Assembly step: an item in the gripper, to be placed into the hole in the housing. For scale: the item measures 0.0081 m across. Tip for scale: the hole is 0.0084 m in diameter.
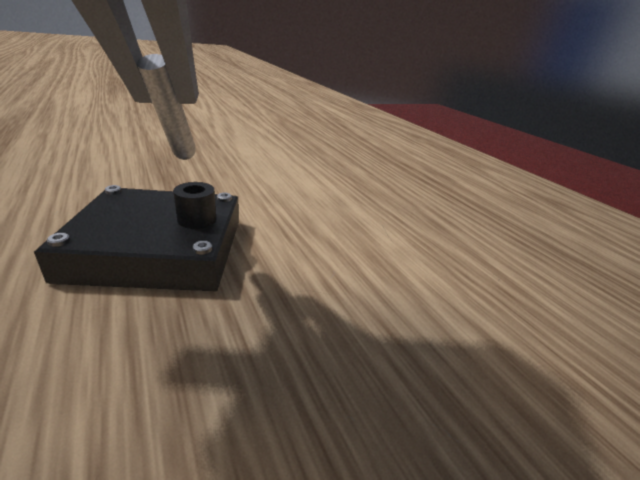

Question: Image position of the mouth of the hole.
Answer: x=194, y=189
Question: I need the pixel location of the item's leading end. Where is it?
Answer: x=186, y=156
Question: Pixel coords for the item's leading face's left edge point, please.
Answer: x=181, y=157
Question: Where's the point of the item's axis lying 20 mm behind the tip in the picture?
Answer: x=169, y=108
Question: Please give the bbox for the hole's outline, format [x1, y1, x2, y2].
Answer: [182, 185, 205, 193]
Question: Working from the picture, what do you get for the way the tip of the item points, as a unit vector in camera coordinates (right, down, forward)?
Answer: [-0.03, 0.57, 0.82]
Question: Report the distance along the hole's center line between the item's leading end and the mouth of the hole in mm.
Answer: 15 mm
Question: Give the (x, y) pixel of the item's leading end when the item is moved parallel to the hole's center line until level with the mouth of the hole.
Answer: x=190, y=194
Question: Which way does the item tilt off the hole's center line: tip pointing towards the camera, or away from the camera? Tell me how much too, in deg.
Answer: 22 degrees away
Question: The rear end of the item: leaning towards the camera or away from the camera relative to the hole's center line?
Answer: towards
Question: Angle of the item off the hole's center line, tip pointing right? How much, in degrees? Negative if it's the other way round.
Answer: 11
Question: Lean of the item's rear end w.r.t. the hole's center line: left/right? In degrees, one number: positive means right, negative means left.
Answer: -11
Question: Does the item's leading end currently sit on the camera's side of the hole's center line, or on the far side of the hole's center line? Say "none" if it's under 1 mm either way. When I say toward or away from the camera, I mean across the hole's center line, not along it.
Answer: camera's side
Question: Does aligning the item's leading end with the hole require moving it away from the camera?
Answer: yes
